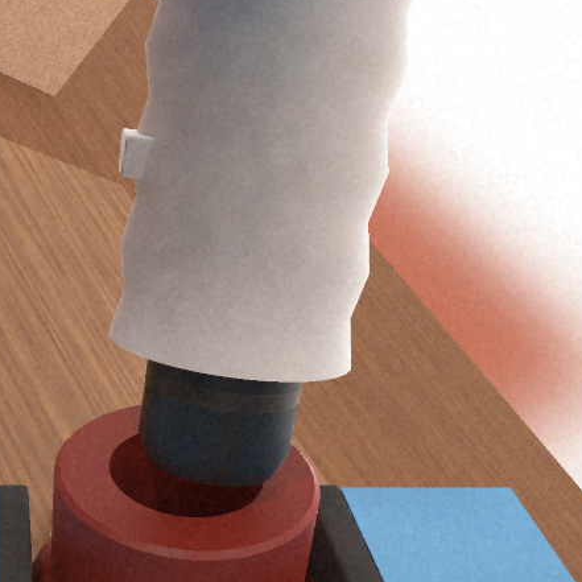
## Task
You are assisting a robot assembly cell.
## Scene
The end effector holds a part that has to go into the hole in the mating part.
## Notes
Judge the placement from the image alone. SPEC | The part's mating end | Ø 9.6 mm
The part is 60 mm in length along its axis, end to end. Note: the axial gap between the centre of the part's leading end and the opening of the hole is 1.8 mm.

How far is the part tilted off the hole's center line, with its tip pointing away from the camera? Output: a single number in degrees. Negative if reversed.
-15.2
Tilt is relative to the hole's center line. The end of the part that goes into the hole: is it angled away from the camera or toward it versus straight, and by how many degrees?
Toward the camera, 15.2°
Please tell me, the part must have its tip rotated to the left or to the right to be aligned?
To the right.
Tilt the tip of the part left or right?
Right
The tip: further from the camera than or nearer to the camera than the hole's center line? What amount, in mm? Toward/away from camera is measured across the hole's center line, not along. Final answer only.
Nearer, 1.5 mm
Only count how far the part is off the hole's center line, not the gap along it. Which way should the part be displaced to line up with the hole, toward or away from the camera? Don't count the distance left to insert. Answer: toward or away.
away
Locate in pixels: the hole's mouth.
(185, 469)
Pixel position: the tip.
(209, 462)
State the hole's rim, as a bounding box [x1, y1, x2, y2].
[109, 427, 263, 517]
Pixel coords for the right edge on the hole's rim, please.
(263, 479)
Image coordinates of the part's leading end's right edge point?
(272, 472)
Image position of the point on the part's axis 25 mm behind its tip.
(272, 62)
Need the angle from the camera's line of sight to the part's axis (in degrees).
70.7 deg
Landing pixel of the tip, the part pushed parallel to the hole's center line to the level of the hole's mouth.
(206, 485)
